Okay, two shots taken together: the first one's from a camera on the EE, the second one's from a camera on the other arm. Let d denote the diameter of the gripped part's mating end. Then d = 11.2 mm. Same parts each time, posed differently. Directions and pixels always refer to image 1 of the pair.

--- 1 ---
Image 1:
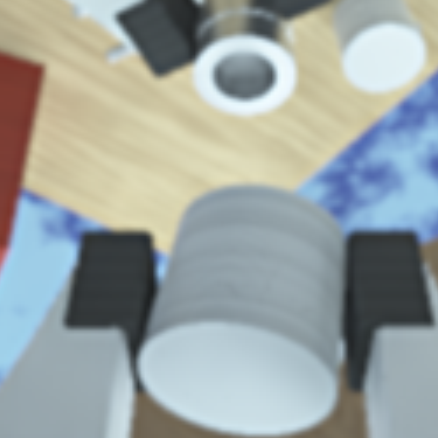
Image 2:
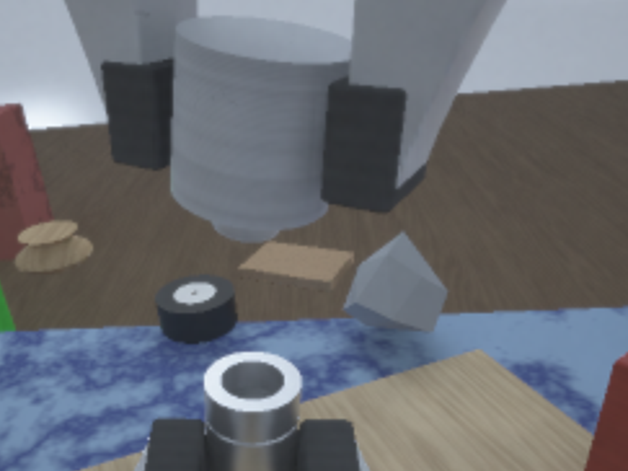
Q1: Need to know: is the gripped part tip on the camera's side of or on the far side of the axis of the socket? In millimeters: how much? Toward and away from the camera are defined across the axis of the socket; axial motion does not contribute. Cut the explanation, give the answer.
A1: 3.9 mm to the far side

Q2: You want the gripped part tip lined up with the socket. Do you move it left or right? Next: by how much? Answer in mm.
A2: 3.6 mm left
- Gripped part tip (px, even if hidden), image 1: [267, 213]
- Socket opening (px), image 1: [244, 76]
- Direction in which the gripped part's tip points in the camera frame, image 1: [0.14, -0.63, 0.76]

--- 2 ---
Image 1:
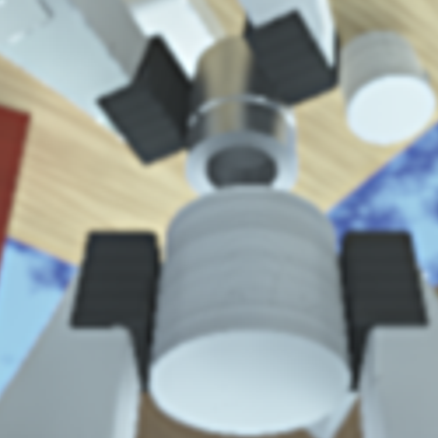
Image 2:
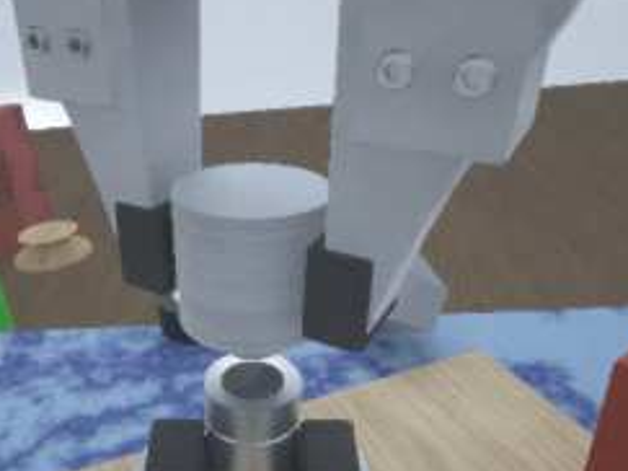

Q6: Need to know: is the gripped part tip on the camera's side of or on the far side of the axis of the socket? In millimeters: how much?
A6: 2.3 mm to the far side

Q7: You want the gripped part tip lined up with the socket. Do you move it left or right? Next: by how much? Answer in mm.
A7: 1.4 mm left
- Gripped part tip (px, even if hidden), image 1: [250, 211]
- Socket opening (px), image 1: [241, 171]
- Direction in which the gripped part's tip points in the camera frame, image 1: [-0.01, -0.66, 0.75]

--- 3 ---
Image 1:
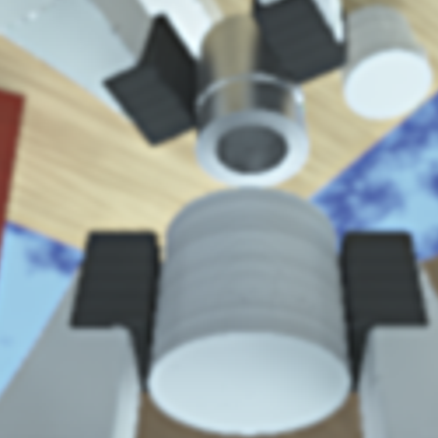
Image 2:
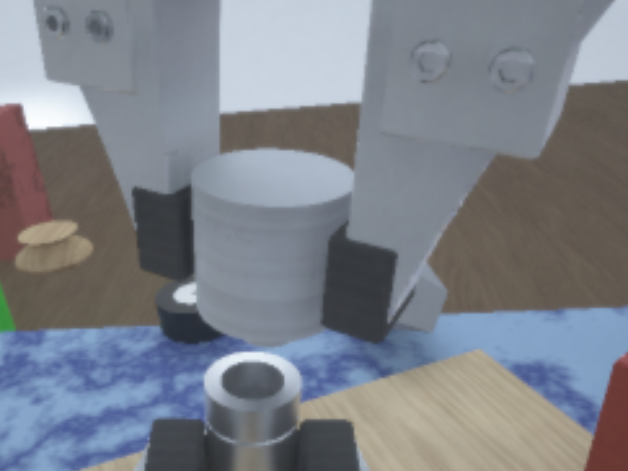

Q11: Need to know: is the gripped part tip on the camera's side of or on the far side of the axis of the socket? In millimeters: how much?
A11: 4.7 mm to the far side

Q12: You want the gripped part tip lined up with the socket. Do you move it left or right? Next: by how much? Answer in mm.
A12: 0.5 mm right
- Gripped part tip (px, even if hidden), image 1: [250, 211]
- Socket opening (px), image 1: [251, 150]
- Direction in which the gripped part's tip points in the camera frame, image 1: [-0.01, -0.67, 0.75]
